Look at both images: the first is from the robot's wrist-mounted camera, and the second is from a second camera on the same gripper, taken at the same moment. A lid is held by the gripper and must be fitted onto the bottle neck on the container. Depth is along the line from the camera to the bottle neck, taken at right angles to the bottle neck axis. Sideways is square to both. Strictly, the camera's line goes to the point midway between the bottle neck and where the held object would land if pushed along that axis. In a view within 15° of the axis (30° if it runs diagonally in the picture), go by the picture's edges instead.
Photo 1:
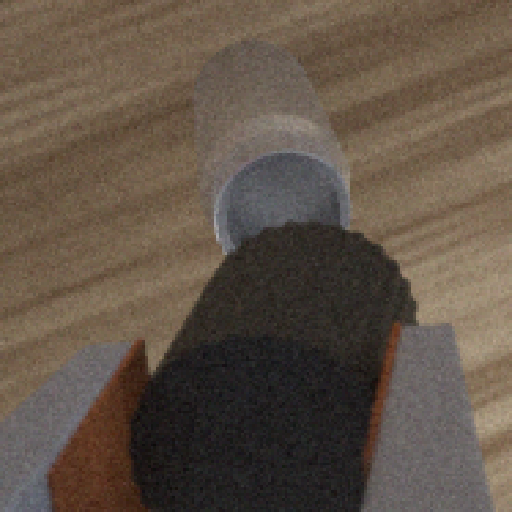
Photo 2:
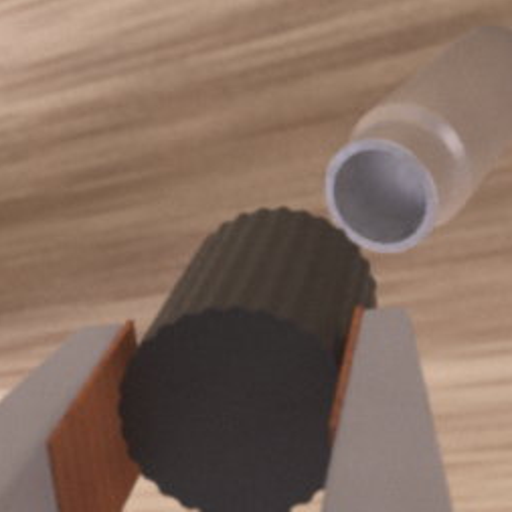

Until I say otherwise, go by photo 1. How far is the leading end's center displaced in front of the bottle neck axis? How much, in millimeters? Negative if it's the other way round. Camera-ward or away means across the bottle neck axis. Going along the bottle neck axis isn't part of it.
-0.3
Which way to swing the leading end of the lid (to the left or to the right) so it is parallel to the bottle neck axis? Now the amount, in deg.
17° left
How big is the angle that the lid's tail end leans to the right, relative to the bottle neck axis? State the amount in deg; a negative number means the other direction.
-17
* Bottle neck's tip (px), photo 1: x=284, y=216
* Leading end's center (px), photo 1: x=311, y=320
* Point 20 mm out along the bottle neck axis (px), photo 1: x=299, y=273
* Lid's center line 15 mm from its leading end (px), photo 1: x=283, y=396
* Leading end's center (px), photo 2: x=281, y=296
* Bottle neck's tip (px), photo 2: x=379, y=197
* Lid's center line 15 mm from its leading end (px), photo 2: x=256, y=363
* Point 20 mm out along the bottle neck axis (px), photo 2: x=323, y=255
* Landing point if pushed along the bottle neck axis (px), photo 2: x=378, y=195
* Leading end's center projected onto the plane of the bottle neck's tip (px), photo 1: x=284, y=218
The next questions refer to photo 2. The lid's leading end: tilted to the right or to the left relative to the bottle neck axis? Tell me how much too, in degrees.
11° left
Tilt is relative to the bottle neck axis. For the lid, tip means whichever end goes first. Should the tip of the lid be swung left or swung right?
It should be swung right.
